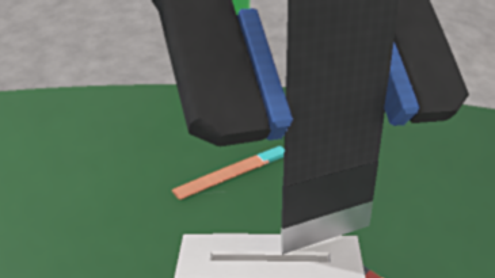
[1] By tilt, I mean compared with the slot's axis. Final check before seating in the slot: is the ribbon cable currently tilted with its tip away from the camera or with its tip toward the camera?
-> It is tilted with its tip 5.7° away from the camera.
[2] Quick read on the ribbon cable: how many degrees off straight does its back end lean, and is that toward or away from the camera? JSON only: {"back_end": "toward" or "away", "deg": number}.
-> {"back_end": "toward", "deg": 5.7}
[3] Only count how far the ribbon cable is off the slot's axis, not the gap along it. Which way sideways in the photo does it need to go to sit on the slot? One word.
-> left
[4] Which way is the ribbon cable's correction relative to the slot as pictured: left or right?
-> Left
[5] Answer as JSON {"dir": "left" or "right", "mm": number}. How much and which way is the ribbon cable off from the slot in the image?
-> {"dir": "right", "mm": 7}
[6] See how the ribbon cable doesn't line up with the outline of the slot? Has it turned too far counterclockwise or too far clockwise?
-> counterclockwise
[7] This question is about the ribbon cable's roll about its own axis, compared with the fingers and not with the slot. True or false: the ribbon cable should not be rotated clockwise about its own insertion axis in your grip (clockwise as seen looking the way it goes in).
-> False
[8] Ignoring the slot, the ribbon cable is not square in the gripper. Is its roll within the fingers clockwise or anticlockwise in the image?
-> Anticlockwise
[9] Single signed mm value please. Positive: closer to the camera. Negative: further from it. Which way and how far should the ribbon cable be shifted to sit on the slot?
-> 4
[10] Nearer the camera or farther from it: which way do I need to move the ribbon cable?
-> Nearer the camera.
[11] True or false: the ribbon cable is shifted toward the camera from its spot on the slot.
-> False
